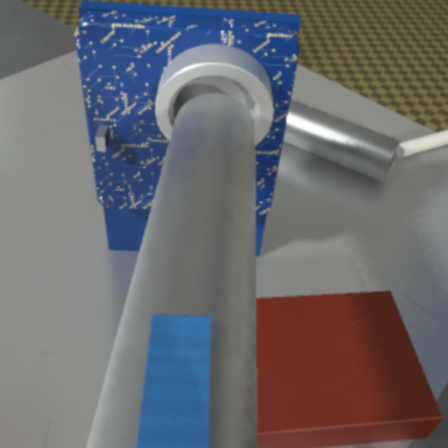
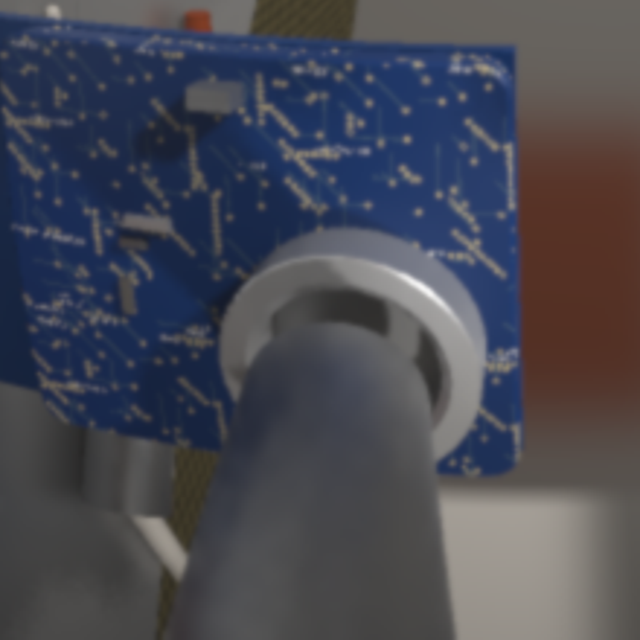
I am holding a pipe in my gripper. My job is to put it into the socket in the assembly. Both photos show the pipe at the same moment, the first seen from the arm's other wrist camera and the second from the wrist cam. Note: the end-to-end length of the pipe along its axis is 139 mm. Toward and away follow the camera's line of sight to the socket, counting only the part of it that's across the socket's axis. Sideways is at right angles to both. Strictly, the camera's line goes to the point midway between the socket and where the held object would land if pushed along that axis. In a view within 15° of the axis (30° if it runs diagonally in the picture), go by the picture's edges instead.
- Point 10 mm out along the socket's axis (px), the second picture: (336, 400)
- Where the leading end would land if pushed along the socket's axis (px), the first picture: (215, 114)
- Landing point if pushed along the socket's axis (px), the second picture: (347, 376)
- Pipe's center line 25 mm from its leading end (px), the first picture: (210, 163)
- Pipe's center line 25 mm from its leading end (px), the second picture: (328, 474)
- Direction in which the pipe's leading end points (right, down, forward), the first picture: [0.05, -0.53, 0.85]
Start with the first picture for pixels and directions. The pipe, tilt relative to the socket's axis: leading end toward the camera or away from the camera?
Away
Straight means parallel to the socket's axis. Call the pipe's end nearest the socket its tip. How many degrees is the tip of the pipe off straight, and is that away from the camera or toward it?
8.6°, away from the camera
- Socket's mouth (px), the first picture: (214, 114)
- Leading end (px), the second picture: (336, 402)
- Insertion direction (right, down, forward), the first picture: [0.01, -0.65, 0.76]
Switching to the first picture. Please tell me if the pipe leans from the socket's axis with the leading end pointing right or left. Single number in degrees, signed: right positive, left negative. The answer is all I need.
2.7
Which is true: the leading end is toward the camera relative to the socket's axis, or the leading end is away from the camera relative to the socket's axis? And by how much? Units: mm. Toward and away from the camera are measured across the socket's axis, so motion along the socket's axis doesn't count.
0 mm
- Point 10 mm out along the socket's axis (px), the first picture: (213, 129)
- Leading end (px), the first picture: (214, 129)
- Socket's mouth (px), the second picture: (346, 374)
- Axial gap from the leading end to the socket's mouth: 10 mm
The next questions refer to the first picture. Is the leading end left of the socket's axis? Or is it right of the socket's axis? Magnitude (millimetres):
0 mm
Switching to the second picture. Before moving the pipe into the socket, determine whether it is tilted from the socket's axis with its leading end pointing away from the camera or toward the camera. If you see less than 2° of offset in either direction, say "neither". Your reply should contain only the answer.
Away
